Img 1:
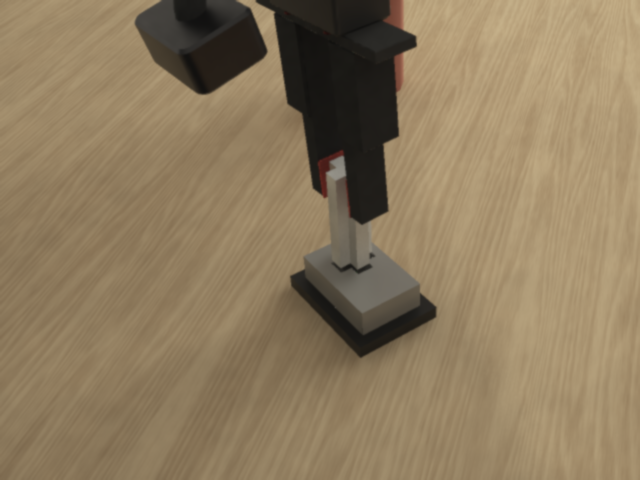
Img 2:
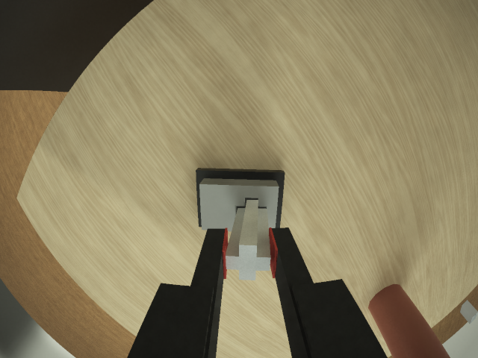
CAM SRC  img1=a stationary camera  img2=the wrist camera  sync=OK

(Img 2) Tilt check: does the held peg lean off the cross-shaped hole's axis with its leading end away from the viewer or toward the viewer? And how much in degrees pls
2 deg away
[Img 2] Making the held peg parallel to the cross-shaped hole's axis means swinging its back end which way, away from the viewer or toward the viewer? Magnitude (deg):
2 deg away
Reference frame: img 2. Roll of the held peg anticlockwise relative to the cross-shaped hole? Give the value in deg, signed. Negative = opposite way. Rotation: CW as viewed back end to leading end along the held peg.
1
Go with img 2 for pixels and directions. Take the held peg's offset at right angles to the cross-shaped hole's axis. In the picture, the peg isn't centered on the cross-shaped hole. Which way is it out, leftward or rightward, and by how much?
Rightward, 1.3 mm
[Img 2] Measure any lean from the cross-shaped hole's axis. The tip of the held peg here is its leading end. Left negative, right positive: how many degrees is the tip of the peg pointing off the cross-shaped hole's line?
3°
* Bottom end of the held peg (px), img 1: (352, 255)
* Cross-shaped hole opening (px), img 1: (353, 259)
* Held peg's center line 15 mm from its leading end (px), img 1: (351, 237)
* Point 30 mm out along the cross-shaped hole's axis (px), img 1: (351, 219)
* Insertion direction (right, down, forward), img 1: [0.06, 0.78, 0.62]
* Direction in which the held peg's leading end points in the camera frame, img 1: [0.05, 0.75, 0.66]
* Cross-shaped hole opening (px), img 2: (250, 212)
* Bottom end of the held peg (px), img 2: (252, 213)
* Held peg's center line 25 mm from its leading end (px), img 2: (251, 228)
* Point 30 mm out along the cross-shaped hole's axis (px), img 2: (250, 231)
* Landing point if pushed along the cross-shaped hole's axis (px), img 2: (252, 212)
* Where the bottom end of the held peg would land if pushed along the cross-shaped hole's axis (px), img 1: (352, 258)
